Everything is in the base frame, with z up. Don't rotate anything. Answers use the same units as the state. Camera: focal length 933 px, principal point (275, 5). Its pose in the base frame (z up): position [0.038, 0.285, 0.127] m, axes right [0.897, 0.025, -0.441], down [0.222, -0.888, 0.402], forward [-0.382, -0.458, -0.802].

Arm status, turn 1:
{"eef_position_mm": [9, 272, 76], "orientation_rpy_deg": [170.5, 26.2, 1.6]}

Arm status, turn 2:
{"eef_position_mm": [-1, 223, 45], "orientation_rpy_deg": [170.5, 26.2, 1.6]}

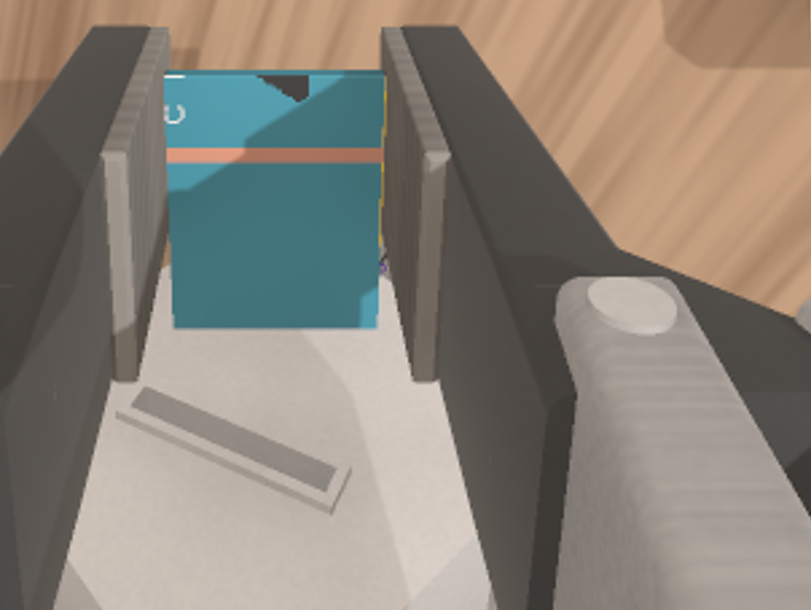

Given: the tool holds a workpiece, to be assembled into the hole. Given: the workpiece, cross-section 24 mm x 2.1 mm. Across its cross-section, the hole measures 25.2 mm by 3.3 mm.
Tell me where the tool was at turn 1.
[9, 272, 76]
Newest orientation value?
[170.5, 26.2, 1.6]
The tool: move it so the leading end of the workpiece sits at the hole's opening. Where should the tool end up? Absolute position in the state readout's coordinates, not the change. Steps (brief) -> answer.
Now at [-1, 223, 45]
Move by [-1, -8, 10]
x: -1 - 1 = -2
y: 223 - 8 = 215
z: 45 + 10 = 55
Final answer: [-2, 215, 55]
